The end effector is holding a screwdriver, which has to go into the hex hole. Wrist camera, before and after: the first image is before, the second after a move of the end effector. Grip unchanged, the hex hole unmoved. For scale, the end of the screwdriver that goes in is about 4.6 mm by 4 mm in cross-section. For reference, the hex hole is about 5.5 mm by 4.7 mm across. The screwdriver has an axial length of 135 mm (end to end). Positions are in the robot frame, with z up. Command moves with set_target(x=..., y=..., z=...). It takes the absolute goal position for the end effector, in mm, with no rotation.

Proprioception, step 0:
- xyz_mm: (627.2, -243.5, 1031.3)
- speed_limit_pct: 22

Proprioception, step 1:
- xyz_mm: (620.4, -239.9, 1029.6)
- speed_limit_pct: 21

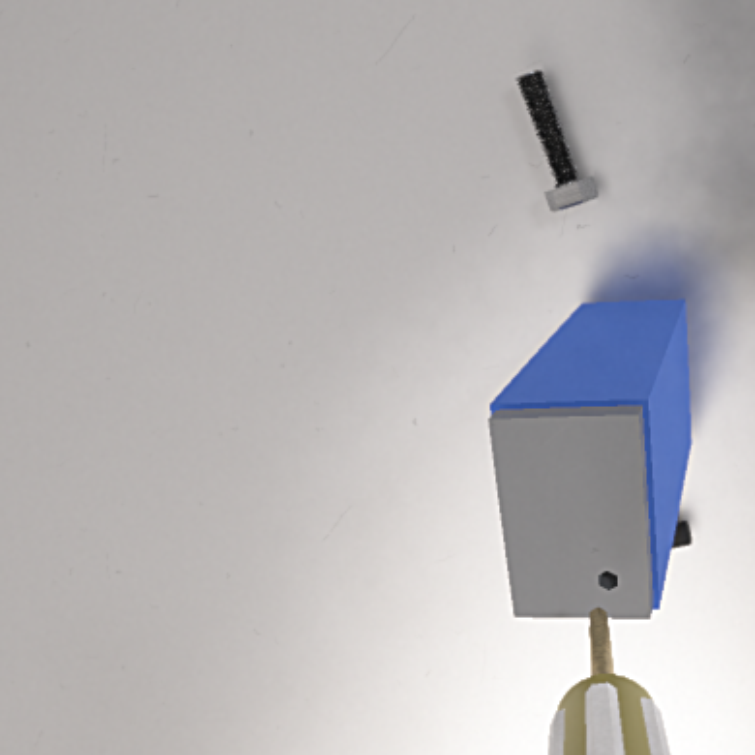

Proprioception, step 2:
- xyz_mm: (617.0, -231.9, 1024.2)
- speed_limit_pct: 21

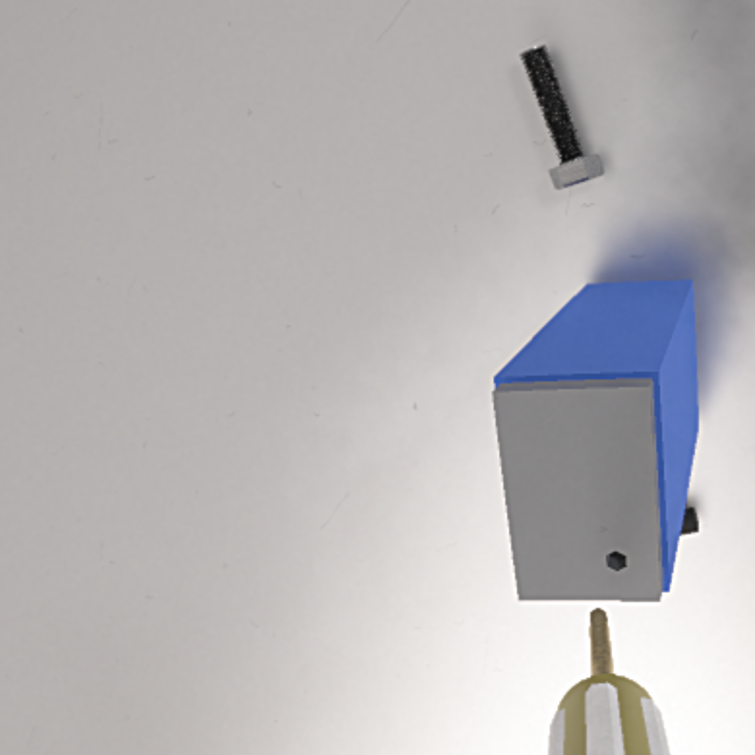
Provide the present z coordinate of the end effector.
1024.2 mm

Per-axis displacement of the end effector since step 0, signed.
(-10.2, 11.6, -7.1)
